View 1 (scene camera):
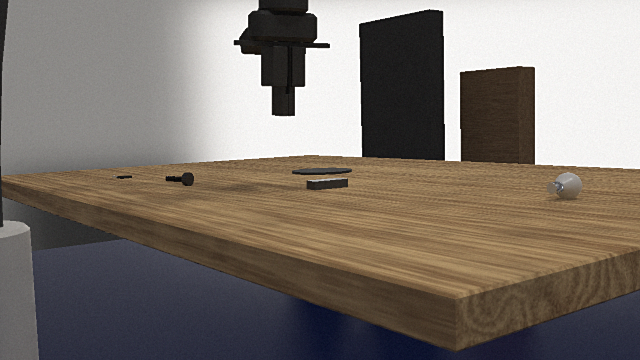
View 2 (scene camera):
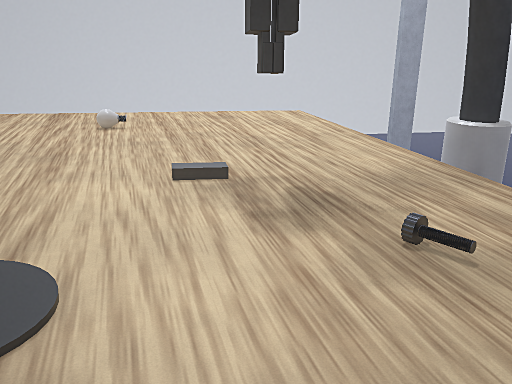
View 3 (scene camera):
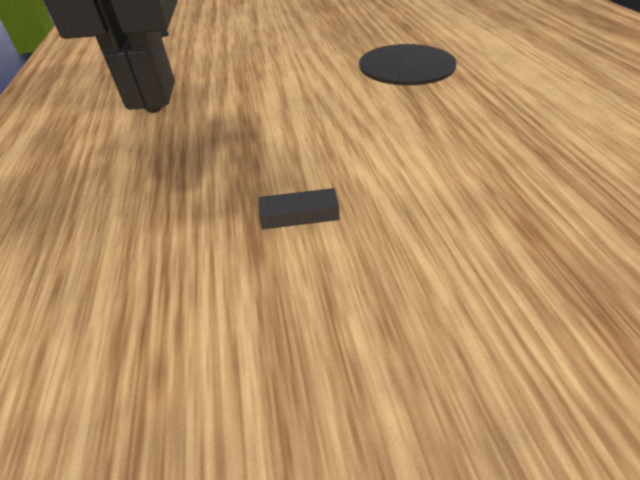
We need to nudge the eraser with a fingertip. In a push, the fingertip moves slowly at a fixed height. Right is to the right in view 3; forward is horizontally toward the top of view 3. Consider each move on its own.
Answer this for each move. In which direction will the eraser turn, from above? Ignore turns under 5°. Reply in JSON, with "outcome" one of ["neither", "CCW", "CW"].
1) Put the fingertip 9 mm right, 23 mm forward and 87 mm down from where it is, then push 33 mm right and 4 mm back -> {"outcome": "neither"}
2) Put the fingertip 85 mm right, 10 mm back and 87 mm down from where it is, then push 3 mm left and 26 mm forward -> {"outcome": "CCW"}
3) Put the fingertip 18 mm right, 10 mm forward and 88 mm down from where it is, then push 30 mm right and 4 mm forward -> {"outcome": "neither"}
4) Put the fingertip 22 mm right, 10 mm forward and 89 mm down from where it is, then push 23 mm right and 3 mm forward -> {"outcome": "neither"}
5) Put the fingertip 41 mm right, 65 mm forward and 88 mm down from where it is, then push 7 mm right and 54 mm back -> {"outcome": "CCW"}
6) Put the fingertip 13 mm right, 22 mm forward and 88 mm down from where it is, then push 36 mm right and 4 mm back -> {"outcome": "neither"}
